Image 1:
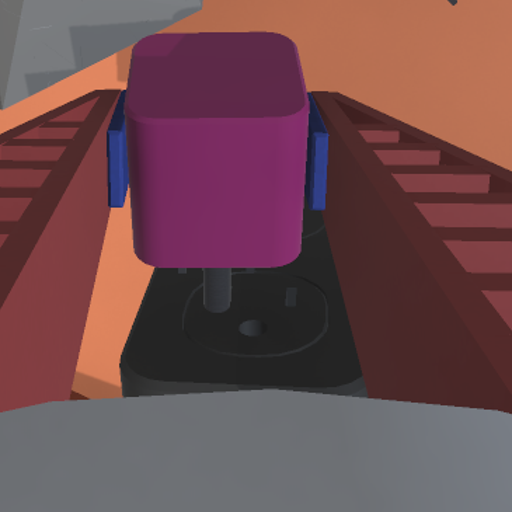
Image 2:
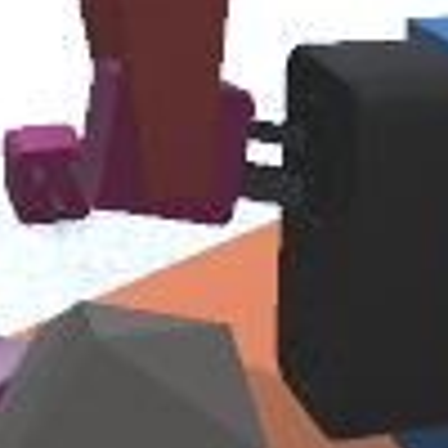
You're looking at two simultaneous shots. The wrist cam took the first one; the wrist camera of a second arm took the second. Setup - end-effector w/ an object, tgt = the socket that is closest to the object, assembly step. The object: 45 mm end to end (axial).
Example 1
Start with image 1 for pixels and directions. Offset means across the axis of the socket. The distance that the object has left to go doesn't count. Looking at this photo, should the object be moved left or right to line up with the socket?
It should be moved right.

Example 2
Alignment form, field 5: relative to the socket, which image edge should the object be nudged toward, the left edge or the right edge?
Right edge

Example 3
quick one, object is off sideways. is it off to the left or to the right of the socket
to the left

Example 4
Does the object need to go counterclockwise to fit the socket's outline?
No

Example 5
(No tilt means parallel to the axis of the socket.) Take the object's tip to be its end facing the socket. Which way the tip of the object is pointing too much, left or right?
It points too much to the left.

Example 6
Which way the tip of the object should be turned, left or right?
It should be turned to the right.

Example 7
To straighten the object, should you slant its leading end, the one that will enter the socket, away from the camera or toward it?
toward
